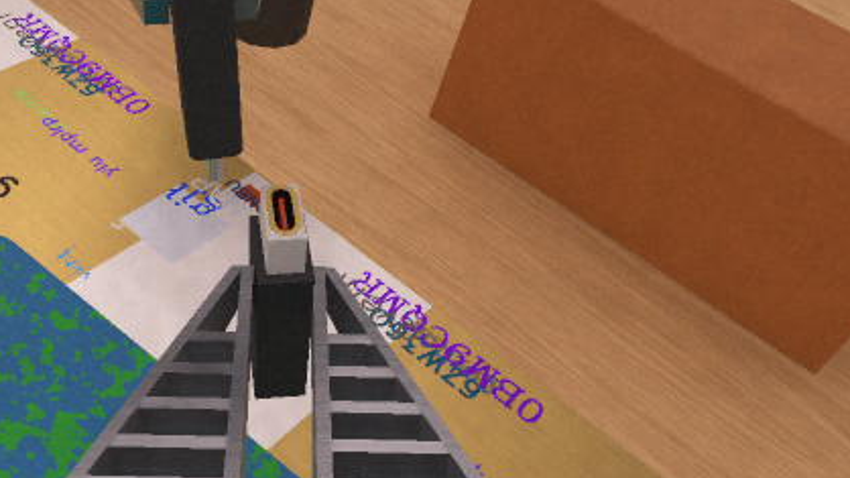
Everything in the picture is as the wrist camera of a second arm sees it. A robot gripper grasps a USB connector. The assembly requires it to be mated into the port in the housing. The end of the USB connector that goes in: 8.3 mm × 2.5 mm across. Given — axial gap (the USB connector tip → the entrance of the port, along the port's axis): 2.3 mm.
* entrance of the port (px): [283, 209]
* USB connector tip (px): [214, 164]
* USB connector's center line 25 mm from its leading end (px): [202, 25]
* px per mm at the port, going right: 6.6
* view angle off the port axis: 44.9°
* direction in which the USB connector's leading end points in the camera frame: [0.01, 0.73, 0.68]
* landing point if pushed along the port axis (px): [214, 175]
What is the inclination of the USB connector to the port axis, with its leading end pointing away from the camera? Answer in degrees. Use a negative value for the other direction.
-2.6
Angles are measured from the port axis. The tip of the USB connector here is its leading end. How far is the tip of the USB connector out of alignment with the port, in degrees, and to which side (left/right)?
2.9 degrees, right
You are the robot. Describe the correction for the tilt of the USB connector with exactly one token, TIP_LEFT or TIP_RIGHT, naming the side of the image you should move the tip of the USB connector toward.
TIP_LEFT
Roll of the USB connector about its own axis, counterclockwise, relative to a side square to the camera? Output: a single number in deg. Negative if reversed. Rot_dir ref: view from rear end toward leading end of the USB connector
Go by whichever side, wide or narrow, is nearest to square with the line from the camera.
3.5
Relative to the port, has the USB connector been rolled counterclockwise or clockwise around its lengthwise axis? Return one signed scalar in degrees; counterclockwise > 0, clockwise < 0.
3.1
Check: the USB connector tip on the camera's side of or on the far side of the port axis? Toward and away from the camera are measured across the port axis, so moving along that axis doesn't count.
far side
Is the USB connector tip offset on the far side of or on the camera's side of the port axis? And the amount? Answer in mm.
far side, 7.4 mm
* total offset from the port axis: 12.9 mm
